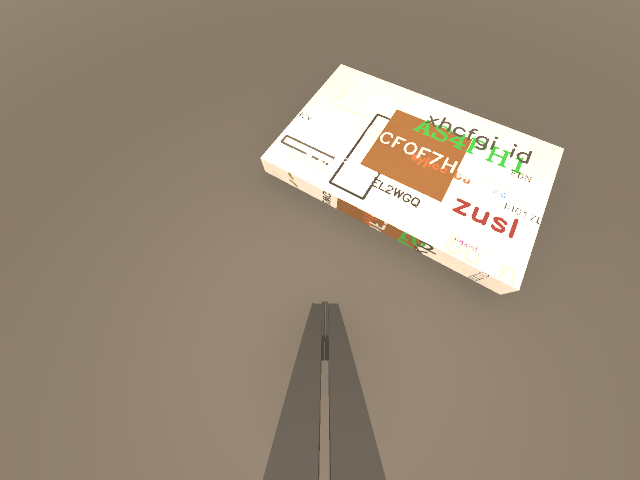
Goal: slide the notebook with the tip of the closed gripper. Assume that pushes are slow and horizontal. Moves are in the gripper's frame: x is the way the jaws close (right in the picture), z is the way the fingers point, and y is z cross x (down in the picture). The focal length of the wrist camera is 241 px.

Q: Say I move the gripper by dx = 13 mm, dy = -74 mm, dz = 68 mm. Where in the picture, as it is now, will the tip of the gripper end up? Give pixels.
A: (347, 135)

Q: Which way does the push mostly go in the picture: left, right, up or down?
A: up

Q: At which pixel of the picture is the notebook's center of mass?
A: (407, 160)

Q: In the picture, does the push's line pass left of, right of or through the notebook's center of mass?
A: Left of it

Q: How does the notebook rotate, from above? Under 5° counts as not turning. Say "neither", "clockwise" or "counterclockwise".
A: clockwise
